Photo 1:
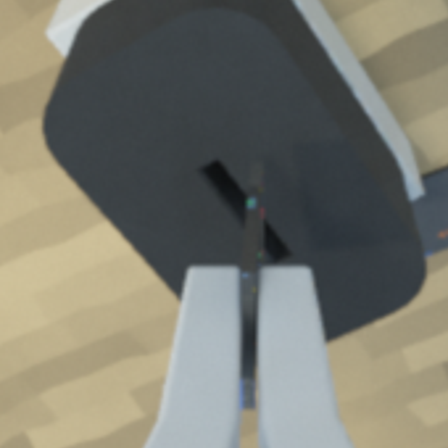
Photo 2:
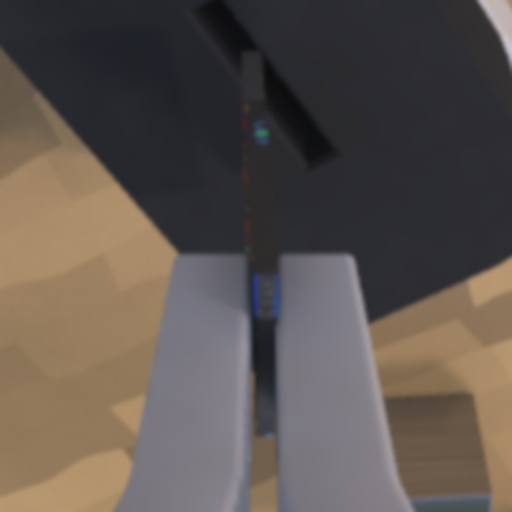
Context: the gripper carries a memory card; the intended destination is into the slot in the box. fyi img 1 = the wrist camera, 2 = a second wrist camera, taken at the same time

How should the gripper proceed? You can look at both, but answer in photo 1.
Tilt the memory card's rear end 3° right and 6° away from the camera, pivoting on its leading end. Roll it 32° counterclockwise, as seen from its rear end. Shift the memory card 1.6 mm left and 2.7 mm away from the camera. Then slide it straight in.
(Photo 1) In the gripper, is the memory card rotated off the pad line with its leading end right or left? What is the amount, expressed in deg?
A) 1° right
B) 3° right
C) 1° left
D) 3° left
B
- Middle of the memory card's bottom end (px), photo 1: (257, 221)
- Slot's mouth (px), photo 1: (248, 215)
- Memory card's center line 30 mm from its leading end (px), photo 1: (248, 335)
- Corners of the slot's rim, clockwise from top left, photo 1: (200, 170), (218, 160), (293, 257), (276, 265)
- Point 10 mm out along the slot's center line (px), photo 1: (248, 251)
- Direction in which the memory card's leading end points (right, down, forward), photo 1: [0.05, -0.39, 0.92]
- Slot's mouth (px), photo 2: (265, 86)
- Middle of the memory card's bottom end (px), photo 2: (251, 131)
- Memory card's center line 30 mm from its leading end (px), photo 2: (264, 343)
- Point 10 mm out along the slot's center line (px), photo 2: (265, 136)
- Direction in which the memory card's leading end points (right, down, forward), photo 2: [-0.05, -0.58, 0.81]
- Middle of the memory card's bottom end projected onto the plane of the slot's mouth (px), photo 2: (252, 105)
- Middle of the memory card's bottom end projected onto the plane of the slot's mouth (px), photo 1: (257, 202)
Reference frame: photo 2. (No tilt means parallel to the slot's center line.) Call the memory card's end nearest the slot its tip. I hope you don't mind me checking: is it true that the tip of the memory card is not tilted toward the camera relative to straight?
No
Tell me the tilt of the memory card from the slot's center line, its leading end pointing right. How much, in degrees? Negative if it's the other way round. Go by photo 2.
-3
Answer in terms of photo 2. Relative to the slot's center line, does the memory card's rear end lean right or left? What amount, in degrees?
Right, 3°
